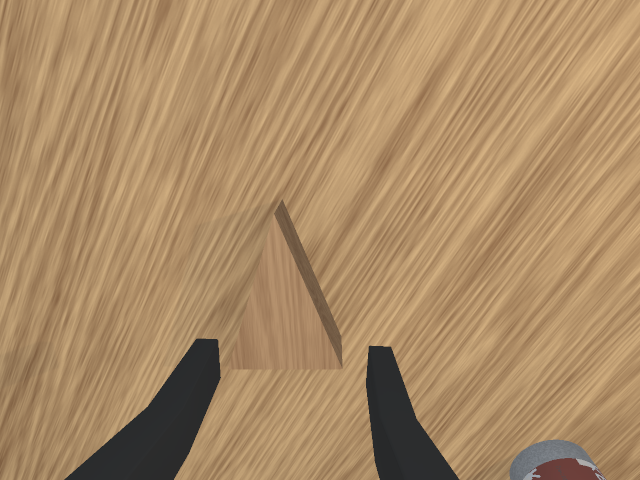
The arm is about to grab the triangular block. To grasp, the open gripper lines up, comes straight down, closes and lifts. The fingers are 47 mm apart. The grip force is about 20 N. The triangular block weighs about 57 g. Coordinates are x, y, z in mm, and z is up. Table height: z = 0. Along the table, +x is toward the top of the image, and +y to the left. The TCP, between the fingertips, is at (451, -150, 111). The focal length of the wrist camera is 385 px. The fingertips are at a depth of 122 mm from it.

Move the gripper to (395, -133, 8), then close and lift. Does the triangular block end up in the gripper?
No

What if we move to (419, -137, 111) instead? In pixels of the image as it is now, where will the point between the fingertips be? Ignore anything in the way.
(258, 439)

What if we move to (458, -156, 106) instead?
(313, 333)

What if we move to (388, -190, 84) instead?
(394, 449)

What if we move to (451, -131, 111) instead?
(233, 361)
